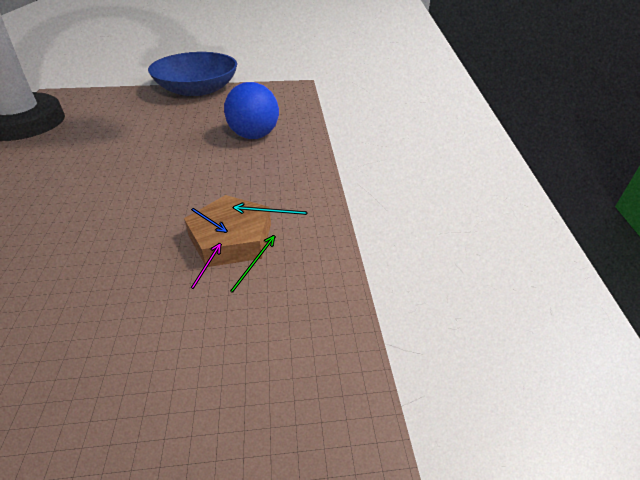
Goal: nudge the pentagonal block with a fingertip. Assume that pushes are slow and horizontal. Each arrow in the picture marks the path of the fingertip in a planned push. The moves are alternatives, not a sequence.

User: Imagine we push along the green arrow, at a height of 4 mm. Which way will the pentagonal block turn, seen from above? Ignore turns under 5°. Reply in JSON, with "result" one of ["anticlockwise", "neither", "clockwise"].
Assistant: {"result": "anticlockwise"}

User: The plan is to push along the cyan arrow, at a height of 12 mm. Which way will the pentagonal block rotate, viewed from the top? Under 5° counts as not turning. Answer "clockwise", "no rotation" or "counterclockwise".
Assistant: counterclockwise

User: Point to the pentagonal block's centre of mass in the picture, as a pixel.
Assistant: (230, 229)
